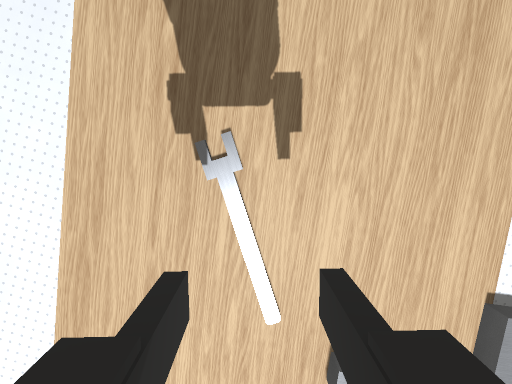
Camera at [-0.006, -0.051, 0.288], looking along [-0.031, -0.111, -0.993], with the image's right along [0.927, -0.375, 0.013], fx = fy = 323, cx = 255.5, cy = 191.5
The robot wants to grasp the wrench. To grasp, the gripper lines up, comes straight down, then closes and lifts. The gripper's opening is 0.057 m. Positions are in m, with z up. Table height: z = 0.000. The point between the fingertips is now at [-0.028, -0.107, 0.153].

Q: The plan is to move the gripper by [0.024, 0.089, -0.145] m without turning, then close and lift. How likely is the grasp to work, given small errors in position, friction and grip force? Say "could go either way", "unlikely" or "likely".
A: could go either way
